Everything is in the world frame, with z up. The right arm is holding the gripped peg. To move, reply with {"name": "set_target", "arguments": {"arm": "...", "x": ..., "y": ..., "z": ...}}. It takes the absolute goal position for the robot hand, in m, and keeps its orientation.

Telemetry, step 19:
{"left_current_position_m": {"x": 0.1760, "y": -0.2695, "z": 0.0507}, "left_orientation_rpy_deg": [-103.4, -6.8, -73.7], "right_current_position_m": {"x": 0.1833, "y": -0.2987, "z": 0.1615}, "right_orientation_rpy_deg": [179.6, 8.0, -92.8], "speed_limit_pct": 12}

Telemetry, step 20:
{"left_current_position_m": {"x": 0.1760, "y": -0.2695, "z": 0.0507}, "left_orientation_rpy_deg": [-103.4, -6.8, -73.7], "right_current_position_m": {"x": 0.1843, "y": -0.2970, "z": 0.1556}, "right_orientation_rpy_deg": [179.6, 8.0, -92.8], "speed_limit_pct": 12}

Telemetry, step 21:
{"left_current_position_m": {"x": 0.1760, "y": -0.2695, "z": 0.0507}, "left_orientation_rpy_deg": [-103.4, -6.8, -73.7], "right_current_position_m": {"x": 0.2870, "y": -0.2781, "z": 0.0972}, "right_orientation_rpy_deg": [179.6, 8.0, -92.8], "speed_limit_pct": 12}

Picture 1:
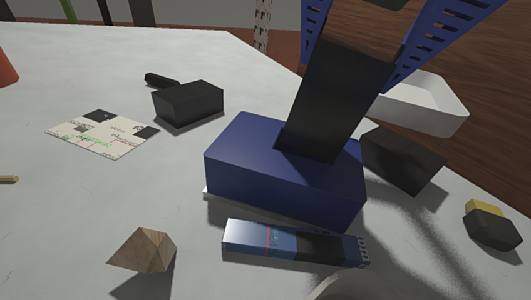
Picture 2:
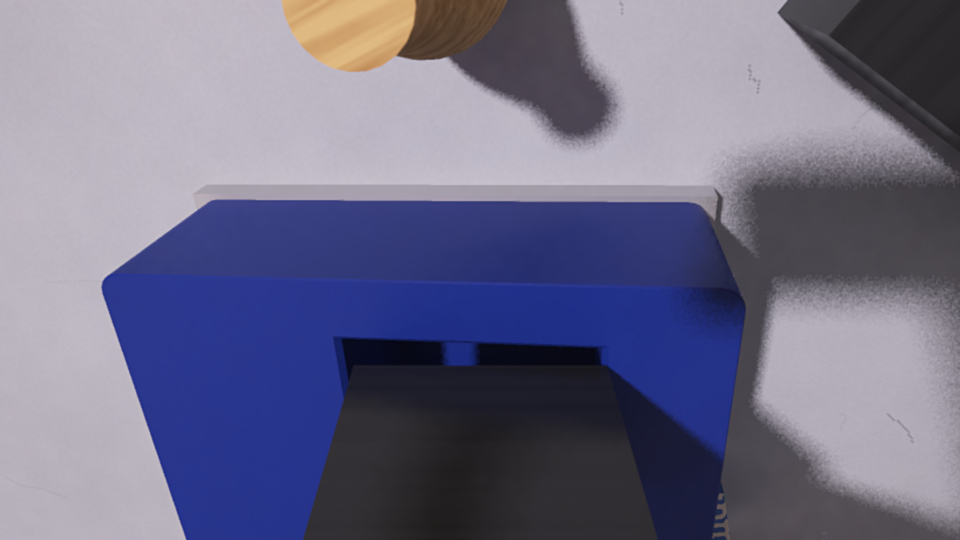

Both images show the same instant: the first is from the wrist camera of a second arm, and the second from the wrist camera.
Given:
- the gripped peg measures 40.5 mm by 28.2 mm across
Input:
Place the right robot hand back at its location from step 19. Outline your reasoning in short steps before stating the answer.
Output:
Now at {"x": 0.2870, "y": -0.2781, "z": 0.0972}
Move by {"x": -0.1037, "y": -0.0206, "z": 0.0643}
x: 0.2870 - 0.1037 = 0.1833
y: -0.2781 - 0.0206 = -0.2987
z: 0.0972 + 0.0643 = 0.1615
Answer: {"name": "set_target", "arguments": {"arm": "right", "x": 0.1833, "y": -0.2987, "z": 0.1615}}
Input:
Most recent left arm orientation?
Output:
[-103.4, -6.8, -73.7]
